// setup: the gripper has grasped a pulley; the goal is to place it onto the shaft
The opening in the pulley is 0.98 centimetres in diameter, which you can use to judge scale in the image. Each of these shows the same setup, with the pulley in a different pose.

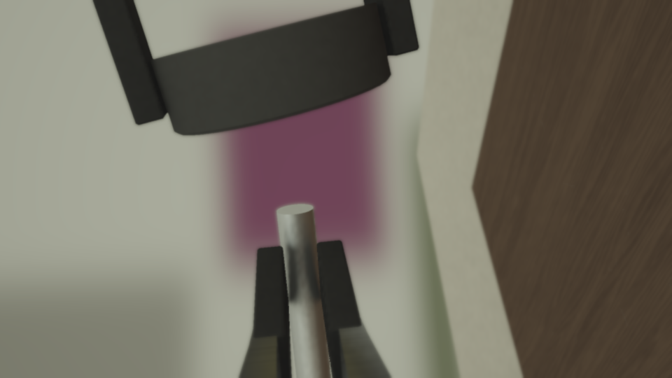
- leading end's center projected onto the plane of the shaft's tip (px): (295, 209)

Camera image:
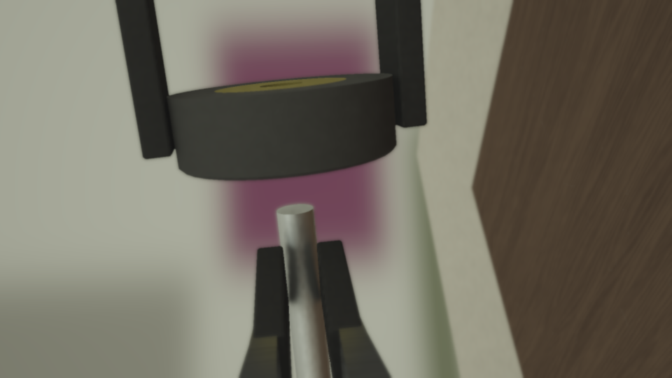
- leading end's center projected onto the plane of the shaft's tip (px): (294, 209)

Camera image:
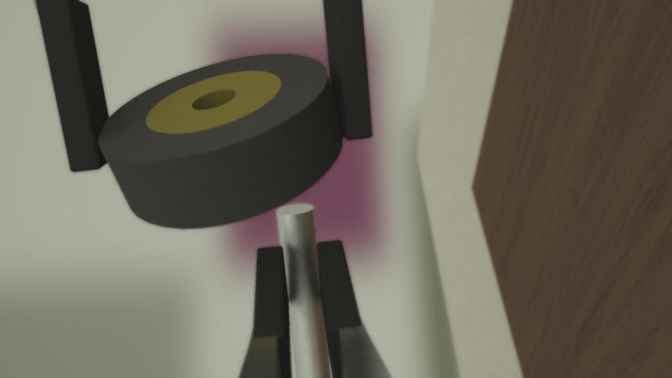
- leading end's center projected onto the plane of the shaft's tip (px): (243, 216)

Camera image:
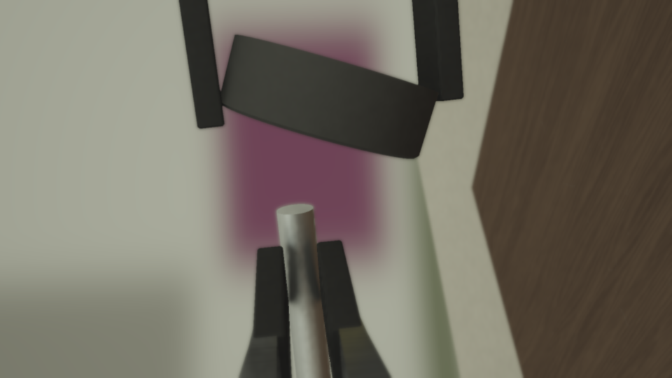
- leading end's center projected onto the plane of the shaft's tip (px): (326, 197)

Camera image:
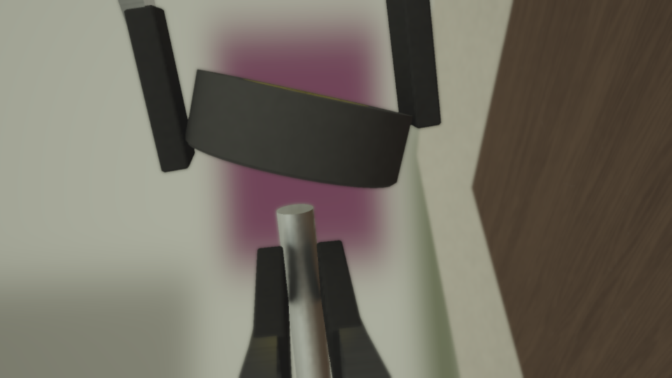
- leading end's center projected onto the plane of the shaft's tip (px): (297, 207)

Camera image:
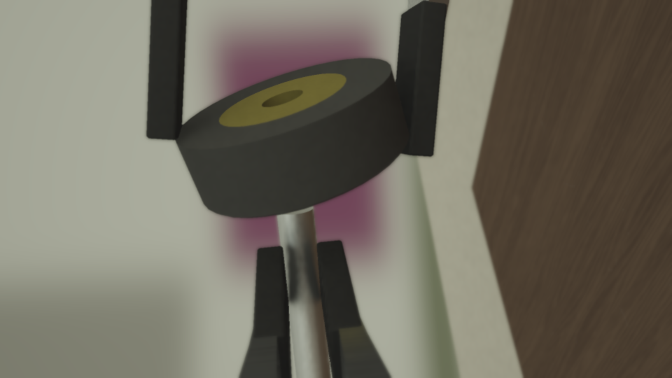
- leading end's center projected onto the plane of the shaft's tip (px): (309, 207)

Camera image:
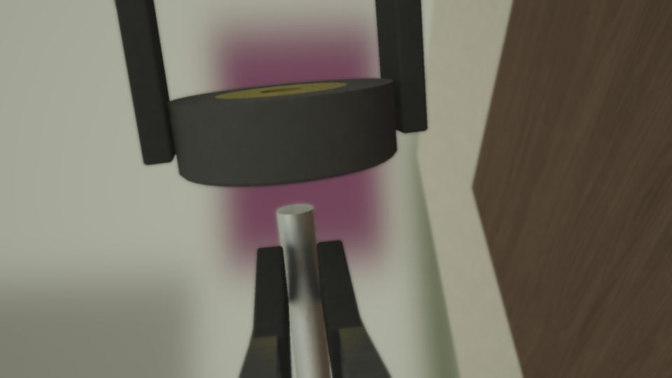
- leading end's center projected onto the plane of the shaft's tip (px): (295, 209)

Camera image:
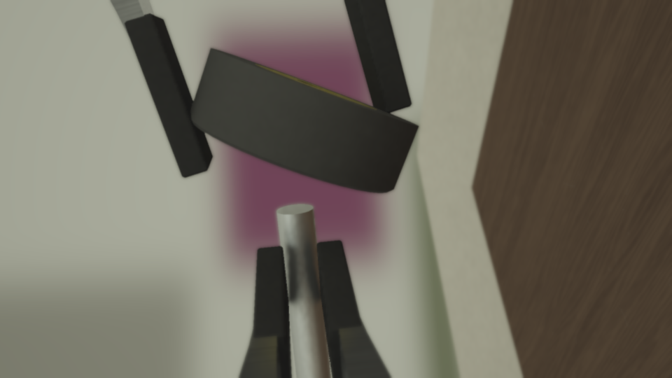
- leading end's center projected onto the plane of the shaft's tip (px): (299, 207)
